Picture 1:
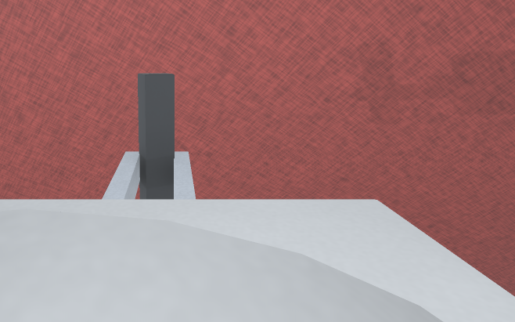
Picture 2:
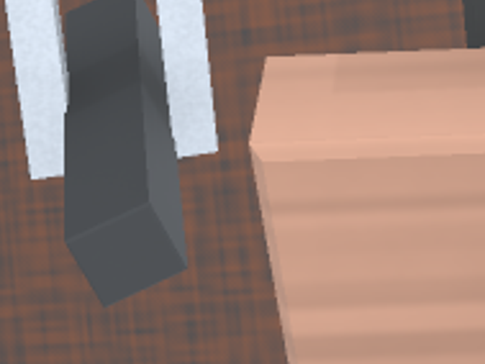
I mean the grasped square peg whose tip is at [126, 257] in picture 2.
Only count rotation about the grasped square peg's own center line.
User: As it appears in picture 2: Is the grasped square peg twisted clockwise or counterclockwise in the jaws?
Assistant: counterclockwise
